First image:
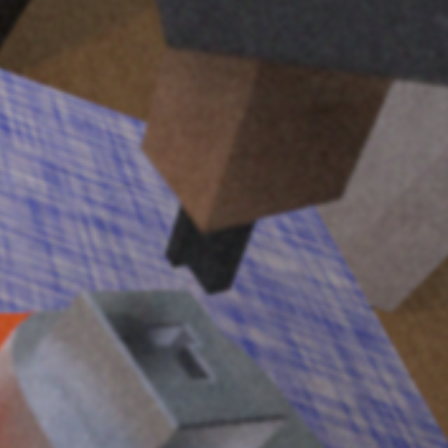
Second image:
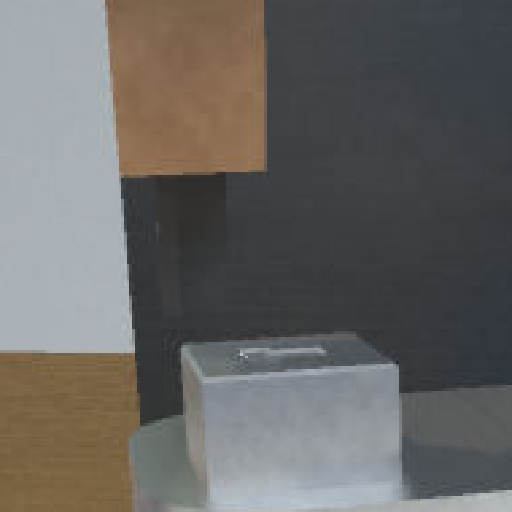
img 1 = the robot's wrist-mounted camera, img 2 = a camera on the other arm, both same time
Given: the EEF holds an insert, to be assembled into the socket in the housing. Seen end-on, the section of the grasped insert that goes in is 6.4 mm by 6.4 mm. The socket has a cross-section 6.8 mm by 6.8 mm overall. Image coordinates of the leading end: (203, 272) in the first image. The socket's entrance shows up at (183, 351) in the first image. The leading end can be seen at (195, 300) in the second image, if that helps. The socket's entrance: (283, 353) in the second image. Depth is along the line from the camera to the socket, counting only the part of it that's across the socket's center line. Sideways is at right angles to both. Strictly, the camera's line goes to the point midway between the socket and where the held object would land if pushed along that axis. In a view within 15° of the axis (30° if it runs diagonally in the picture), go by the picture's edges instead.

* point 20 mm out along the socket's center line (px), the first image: (290, 230)
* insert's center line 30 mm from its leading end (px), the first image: (267, 89)
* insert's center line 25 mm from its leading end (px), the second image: (183, 42)
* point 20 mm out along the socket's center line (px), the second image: (273, 129)
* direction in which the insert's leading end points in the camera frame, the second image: [-0.03, 0.73, 0.68]
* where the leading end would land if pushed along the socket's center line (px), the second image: (198, 347)
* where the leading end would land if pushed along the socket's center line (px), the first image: (181, 297)
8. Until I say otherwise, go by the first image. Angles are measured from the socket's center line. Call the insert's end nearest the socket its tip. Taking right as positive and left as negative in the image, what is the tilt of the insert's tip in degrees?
12°
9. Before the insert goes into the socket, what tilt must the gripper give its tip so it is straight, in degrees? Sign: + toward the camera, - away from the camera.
+21°
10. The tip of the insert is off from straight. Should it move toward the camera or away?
toward
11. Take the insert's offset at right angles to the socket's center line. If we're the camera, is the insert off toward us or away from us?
away from us
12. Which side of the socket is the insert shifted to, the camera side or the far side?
The far side, 8.8 mm.
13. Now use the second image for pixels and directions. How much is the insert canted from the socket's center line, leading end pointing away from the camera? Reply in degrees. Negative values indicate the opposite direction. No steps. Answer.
24
